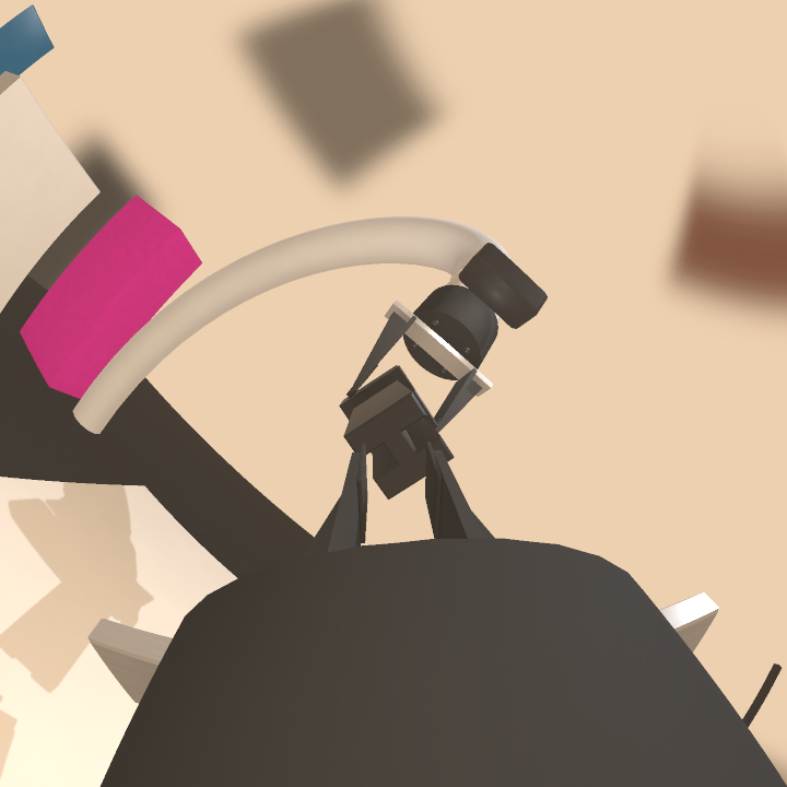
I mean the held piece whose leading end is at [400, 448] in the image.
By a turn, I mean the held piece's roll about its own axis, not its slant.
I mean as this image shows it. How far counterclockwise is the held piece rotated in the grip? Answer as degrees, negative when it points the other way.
-16

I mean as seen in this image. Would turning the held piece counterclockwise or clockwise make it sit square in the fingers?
counterclockwise
